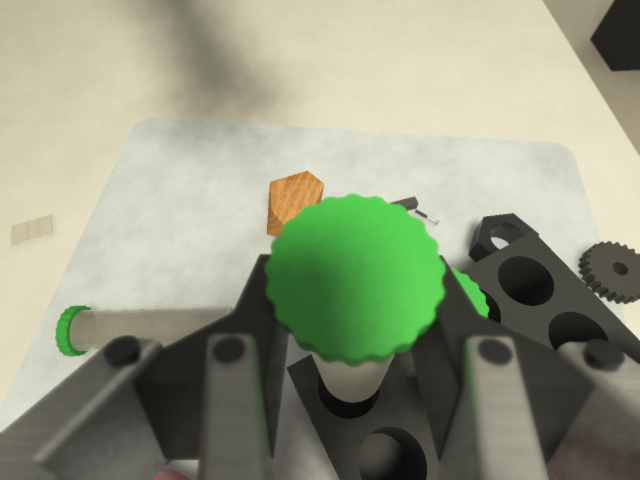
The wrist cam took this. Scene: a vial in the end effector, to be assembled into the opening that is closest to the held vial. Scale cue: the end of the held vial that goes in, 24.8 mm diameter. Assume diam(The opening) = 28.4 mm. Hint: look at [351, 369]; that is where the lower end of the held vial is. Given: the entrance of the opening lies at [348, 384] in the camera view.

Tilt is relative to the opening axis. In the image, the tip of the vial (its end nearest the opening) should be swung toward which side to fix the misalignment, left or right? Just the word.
left

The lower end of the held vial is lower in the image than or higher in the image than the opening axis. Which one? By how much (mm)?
Higher, 1.8 mm

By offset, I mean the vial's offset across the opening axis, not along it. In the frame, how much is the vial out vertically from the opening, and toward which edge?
1.8 mm, toward the top edge

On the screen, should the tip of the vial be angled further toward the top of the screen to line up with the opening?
No

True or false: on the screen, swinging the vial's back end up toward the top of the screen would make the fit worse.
False
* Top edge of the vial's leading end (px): [350, 341]
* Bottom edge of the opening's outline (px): [349, 418]
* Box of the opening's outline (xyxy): [317, 353, 379, 418]
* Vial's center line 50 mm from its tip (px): [352, 338]
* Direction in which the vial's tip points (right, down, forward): [0.06, 0.47, 0.88]

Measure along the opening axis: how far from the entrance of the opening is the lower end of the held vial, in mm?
Can't tell exactly from nearly end-on: roughly 21 to 40 mm. A look from the side would settle it.
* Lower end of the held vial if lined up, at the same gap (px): [351, 374]
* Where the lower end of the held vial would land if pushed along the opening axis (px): [348, 380]
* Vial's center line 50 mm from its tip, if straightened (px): [362, 333]
